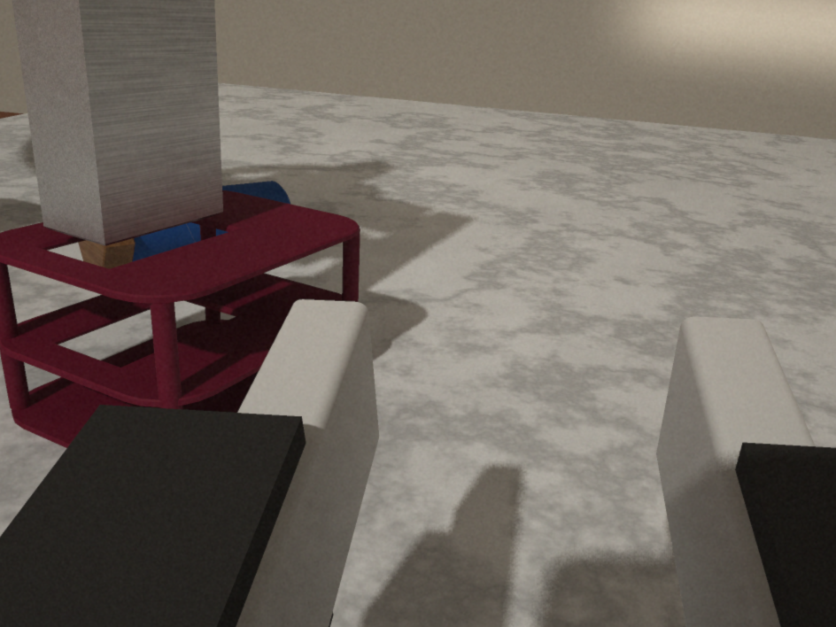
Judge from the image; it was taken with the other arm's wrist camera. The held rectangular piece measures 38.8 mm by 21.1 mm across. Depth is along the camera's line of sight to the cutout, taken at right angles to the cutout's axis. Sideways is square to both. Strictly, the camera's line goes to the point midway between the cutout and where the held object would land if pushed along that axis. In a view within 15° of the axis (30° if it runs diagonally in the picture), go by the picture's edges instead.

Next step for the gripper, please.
It's lined up and straight, so push it straight in.
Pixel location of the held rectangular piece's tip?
(139, 221)
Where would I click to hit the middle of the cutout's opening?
(143, 236)
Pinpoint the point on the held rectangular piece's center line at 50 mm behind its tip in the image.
(120, 11)
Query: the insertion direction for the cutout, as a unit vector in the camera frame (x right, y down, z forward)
[-0.07, 0.91, 0.40]
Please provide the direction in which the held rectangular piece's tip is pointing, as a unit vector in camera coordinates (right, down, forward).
[-0.08, 0.91, 0.41]
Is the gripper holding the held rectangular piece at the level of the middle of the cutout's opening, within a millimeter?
no
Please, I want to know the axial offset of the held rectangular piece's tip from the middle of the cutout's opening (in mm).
3.7 mm
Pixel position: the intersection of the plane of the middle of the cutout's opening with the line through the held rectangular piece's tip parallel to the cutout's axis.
(140, 235)
